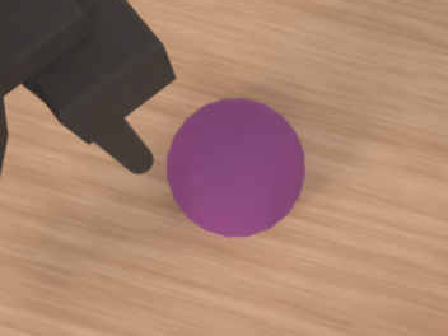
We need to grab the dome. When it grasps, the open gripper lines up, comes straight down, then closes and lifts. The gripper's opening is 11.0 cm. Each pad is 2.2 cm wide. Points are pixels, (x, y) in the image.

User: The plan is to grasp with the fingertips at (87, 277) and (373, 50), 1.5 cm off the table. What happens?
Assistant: It slips out of the fingers as they lift.
